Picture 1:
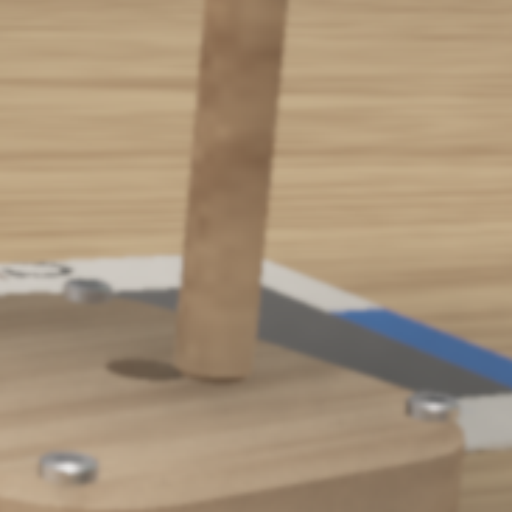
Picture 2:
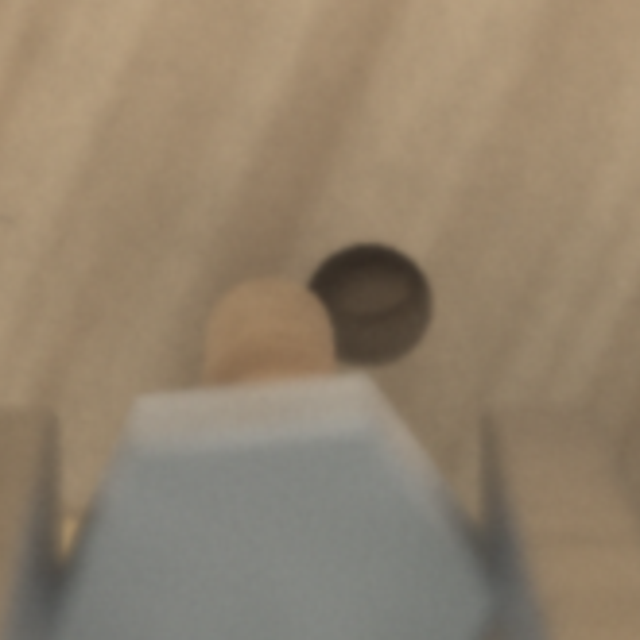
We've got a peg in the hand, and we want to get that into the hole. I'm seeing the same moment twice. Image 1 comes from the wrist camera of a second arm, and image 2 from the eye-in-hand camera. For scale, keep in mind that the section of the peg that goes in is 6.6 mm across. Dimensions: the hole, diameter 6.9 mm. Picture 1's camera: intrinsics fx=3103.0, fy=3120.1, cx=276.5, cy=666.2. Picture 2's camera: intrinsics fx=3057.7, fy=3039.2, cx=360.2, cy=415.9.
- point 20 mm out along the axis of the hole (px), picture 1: [166, 125]
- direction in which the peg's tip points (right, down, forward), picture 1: [-0.10, 0.94, 0.33]
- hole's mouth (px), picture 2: [368, 305]
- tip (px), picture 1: [212, 375]
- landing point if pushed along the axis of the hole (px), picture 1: [212, 377]
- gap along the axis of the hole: 0 mm
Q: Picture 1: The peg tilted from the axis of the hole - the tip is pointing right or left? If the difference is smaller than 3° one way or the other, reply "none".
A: none
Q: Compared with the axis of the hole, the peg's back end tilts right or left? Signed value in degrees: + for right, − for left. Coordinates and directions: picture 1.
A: 0.0
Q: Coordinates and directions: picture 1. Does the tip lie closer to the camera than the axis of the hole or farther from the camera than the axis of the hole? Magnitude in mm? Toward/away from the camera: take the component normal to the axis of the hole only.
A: closer, 1 mm
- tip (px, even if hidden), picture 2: [269, 334]
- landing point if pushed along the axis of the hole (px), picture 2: [269, 333]
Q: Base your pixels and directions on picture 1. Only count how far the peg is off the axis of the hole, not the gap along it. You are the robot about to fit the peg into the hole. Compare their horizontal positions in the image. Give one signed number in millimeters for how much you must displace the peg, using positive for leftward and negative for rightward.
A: +5 mm
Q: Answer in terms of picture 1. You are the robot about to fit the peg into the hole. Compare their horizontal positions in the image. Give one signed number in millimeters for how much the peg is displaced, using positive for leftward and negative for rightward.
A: -5 mm
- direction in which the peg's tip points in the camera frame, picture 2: [-0.03, -0.28, 0.96]
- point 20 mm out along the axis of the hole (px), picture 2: [382, 409]
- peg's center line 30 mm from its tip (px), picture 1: [246, 3]
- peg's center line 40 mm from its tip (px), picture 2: [271, 582]
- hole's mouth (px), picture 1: [146, 369]
